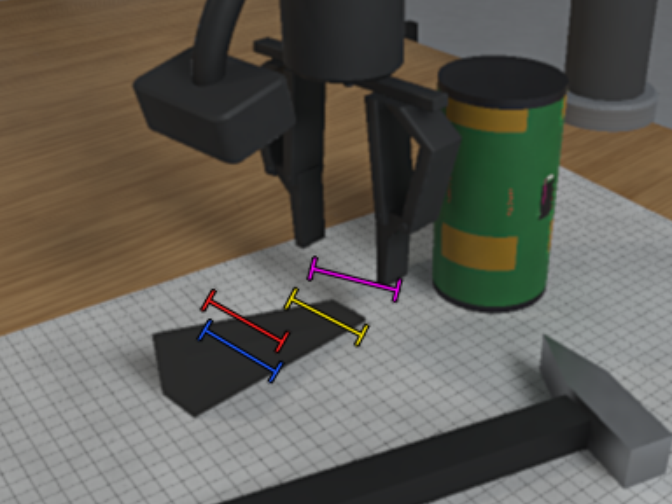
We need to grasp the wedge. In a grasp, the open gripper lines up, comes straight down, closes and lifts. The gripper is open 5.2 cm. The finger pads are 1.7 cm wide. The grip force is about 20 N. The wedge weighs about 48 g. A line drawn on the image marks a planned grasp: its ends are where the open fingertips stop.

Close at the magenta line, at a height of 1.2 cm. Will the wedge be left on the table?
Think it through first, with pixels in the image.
Open fingertips: (312, 268) and (397, 290)
Way in: clear.
Between the pads: nothing. They close 3.2 cm to the side of it.
Answer: Yes.
